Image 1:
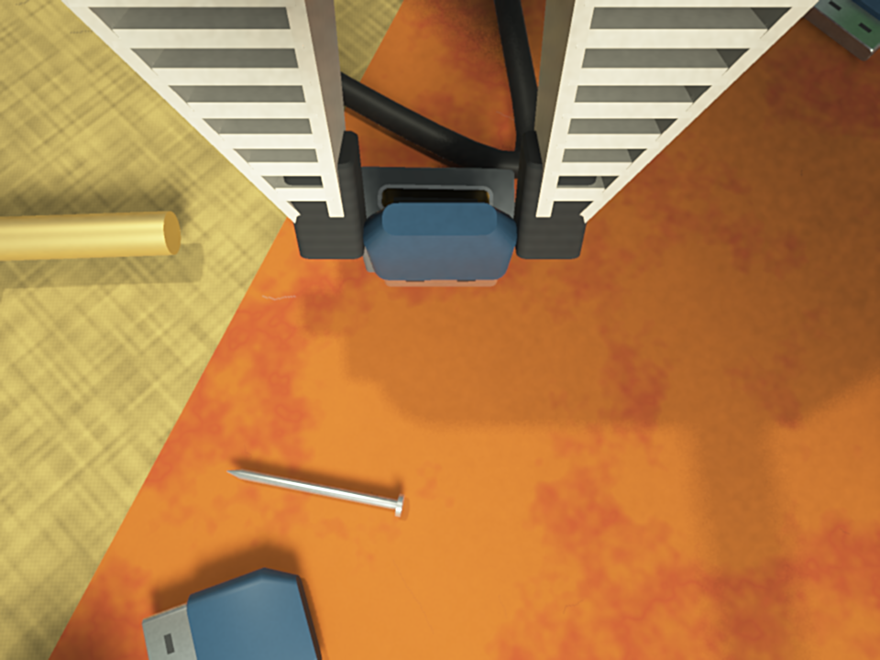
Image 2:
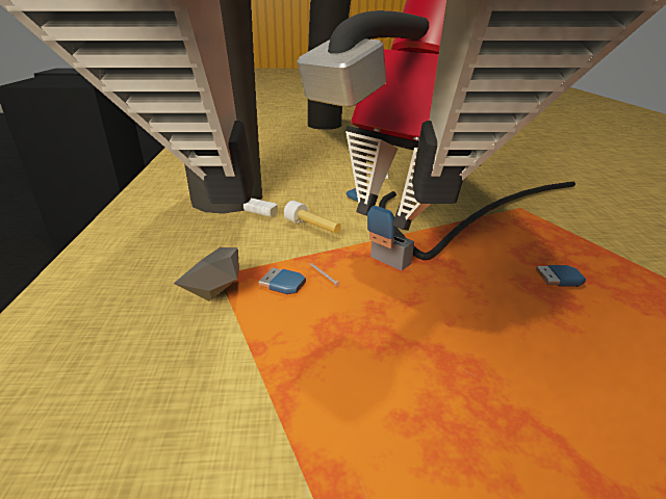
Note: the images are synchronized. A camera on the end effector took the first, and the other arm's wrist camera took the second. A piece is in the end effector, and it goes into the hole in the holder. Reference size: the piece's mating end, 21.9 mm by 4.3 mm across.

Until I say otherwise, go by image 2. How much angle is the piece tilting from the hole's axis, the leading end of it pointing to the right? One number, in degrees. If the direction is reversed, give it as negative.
3.7
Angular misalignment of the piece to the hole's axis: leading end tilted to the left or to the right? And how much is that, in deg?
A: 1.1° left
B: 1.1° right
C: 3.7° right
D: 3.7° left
C
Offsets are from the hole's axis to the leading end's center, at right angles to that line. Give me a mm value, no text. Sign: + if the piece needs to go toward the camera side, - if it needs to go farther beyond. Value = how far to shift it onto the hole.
-16
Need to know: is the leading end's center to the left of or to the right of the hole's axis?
left
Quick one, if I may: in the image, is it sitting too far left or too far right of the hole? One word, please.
left
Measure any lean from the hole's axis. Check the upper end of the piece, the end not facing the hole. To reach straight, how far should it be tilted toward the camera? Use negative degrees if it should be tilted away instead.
-4.8°
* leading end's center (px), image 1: (440, 276)
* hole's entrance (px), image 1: (435, 199)
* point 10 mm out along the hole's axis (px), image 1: (435, 173)
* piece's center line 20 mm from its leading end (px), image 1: (440, 242)
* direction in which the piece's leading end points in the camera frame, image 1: [0.01, 0.20, 0.98]
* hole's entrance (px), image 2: (392, 237)
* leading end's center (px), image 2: (381, 243)
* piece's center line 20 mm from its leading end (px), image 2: (381, 221)
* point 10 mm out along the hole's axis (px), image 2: (394, 226)
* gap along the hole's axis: 2 mm
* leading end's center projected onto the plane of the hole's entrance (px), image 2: (380, 245)
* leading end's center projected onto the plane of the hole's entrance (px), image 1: (440, 280)
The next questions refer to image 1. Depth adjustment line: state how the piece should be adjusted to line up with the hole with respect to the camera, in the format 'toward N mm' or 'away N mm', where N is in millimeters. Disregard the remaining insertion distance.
away 18 mm
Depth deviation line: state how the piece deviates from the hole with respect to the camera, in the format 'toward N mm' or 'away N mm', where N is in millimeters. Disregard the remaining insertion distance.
toward 18 mm
